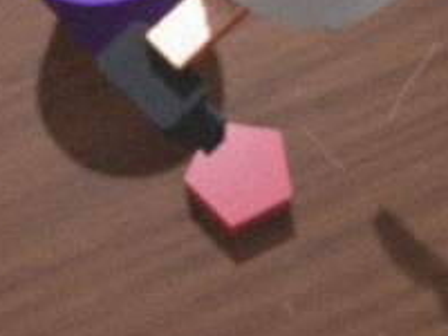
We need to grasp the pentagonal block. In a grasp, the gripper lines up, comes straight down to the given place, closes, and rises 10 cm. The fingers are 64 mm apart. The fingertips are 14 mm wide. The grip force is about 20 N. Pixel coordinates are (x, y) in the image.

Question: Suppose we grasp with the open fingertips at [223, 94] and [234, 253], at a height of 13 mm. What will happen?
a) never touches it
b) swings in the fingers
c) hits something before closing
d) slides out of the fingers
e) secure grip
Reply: e
